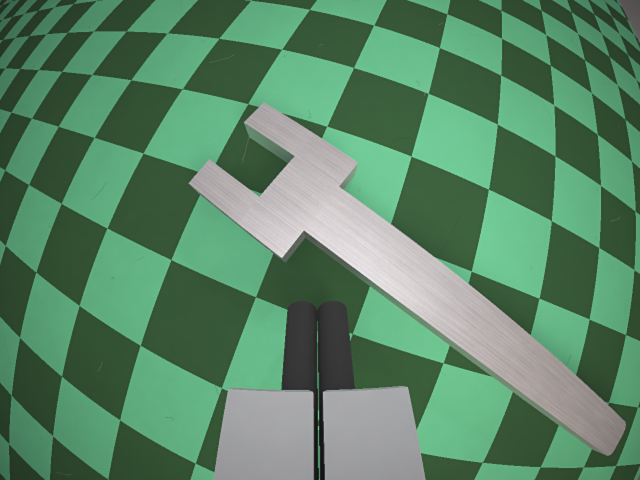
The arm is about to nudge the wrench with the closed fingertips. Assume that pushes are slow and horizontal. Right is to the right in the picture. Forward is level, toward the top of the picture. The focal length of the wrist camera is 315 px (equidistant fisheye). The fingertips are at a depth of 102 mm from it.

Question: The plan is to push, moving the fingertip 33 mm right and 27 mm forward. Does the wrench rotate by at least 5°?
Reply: Yes

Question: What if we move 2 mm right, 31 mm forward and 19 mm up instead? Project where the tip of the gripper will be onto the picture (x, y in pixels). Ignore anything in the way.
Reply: (322, 203)
